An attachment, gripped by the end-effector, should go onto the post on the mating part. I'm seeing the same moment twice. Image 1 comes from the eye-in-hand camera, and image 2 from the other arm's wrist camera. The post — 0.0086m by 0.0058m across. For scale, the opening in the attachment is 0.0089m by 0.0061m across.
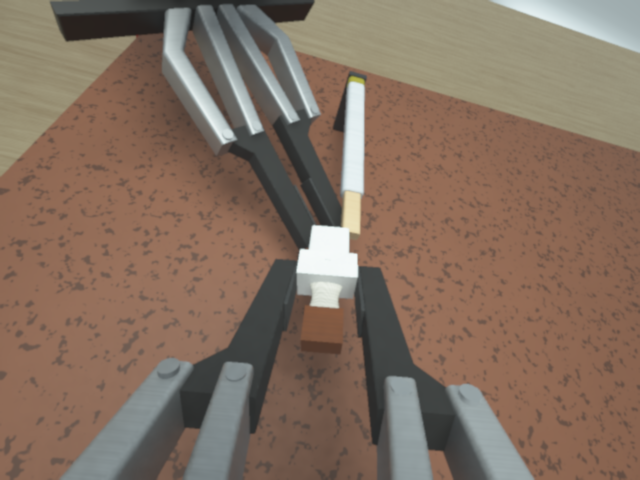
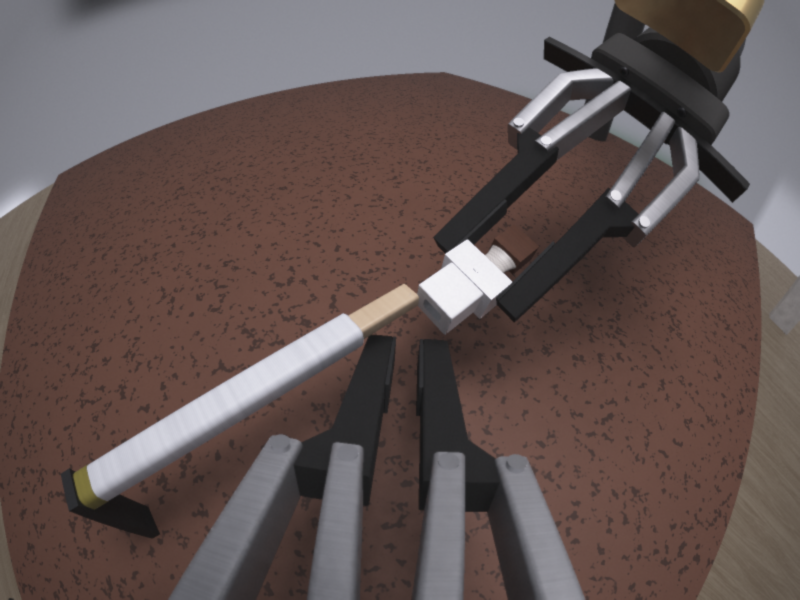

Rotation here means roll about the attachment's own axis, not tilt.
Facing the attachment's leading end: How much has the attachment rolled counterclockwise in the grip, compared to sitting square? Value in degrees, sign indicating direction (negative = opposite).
0
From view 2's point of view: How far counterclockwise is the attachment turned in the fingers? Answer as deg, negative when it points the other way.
0
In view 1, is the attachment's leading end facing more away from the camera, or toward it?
Away
